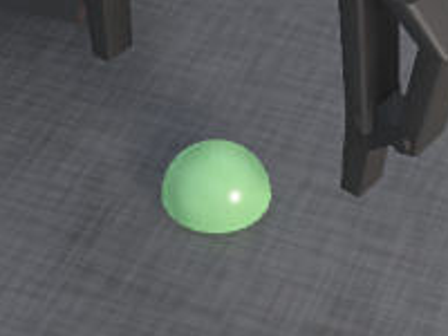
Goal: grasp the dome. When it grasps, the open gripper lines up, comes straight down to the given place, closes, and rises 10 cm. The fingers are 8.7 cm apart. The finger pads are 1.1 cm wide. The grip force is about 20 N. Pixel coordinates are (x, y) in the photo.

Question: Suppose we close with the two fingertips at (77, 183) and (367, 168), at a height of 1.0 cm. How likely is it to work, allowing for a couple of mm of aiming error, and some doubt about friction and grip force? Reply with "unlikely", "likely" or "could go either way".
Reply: could go either way
